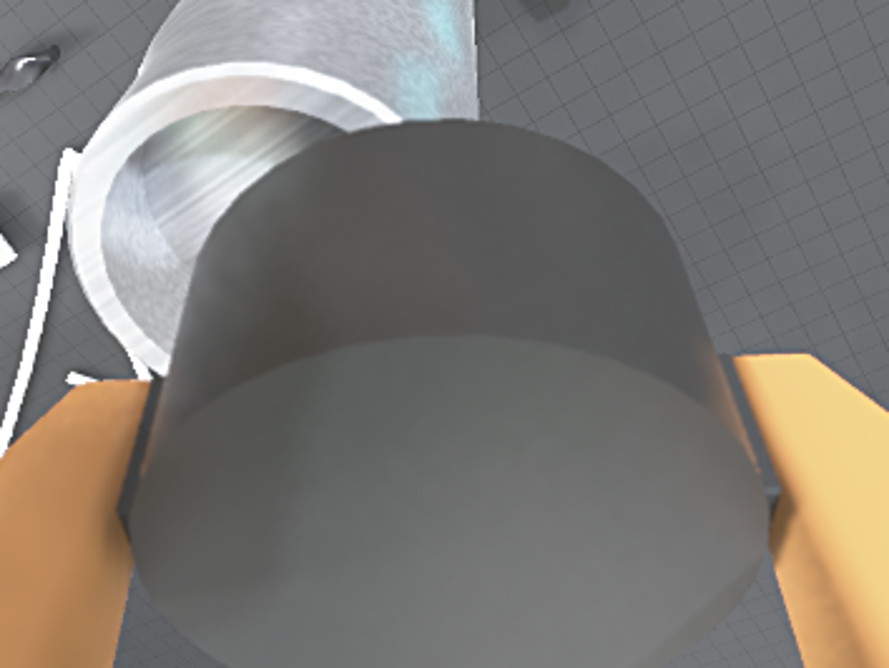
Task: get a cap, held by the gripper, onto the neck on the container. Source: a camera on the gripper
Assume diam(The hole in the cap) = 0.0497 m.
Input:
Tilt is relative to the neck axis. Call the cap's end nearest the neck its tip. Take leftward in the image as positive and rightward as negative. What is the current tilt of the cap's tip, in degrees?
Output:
4°
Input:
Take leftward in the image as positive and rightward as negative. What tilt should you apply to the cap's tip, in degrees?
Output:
-4°
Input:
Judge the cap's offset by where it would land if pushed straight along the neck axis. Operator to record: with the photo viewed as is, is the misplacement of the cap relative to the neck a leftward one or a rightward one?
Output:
Rightward
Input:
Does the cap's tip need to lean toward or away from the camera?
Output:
It needs to lean away from the camera.
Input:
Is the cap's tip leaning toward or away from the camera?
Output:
It's leaning toward the camera.
